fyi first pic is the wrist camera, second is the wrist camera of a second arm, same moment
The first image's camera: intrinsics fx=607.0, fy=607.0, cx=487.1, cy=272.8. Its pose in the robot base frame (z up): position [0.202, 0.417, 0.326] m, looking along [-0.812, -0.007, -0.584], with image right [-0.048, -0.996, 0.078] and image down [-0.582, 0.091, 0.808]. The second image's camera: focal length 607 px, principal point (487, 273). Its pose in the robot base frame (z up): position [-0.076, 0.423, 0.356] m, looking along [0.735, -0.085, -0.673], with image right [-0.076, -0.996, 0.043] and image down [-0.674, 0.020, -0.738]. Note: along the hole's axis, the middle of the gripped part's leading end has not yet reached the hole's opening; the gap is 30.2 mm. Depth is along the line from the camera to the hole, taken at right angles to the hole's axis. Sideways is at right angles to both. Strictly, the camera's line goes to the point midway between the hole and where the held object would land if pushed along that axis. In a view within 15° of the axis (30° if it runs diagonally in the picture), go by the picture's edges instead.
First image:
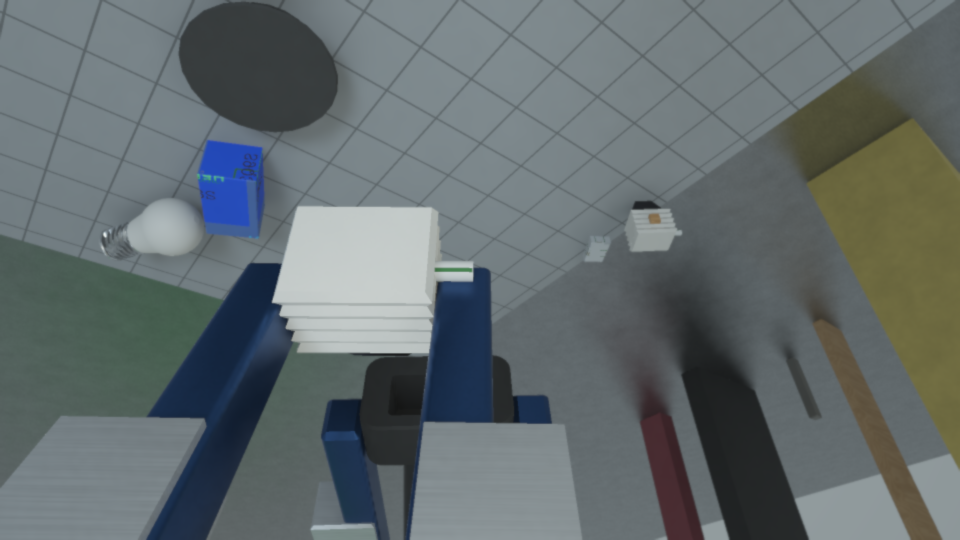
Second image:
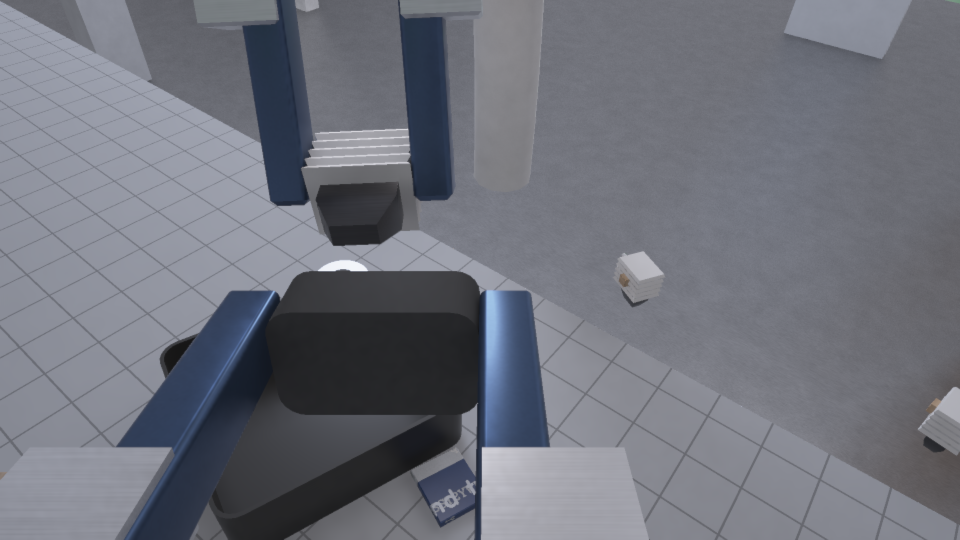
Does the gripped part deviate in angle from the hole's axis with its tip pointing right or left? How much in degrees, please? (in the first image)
3 degrees right
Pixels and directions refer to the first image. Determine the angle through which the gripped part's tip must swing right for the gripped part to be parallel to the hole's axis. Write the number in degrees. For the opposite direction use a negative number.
-3
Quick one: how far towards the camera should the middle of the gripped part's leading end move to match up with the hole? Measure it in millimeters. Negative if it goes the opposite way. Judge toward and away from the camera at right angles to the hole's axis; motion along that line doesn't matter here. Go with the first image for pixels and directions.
-5.4
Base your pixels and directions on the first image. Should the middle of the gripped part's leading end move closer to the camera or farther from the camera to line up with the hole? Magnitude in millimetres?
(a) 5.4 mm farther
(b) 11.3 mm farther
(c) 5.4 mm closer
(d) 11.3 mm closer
a
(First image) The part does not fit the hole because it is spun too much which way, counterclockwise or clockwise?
clockwise
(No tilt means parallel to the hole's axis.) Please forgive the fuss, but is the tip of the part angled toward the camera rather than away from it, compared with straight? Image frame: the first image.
No
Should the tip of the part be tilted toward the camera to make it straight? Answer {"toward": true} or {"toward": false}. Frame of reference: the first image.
{"toward": true}
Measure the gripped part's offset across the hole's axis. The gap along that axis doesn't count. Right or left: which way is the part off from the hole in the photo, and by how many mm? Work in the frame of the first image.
Left, 12.7 mm
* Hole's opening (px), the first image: (433, 393)
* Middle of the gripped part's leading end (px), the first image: (383, 343)
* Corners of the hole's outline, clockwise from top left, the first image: (391, 375), (475, 373), (477, 413), (387, 415)
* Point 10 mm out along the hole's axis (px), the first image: (431, 372)
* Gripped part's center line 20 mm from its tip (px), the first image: (372, 301)
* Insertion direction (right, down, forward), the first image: [-0.02, 0.76, 0.65]
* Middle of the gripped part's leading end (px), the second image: (354, 235)
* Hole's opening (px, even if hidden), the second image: (382, 312)
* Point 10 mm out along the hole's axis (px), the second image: (387, 292)
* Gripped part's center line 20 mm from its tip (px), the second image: (363, 195)
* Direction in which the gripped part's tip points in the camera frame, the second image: [0.02, 0.66, -0.75]
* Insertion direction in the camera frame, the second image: [0.00, 0.48, -0.88]
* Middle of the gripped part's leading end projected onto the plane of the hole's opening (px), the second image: (330, 288)
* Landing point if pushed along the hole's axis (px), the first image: (392, 413)
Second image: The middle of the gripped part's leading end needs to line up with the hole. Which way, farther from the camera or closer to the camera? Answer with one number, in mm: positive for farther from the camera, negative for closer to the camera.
1.9
